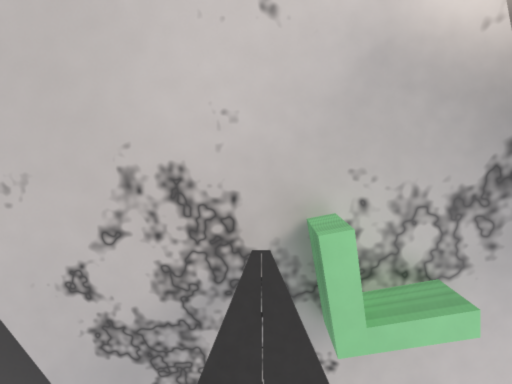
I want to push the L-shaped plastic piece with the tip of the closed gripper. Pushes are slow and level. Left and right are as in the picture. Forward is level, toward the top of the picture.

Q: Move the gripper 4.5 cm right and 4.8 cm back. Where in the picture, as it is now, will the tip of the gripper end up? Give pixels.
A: (335, 333)

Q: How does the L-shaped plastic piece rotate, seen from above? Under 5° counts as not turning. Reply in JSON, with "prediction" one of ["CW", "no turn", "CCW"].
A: {"prediction": "CCW"}

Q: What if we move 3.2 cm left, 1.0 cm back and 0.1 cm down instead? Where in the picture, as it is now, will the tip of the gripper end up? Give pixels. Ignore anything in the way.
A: (205, 274)

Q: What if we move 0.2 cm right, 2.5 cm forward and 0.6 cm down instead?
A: (264, 214)
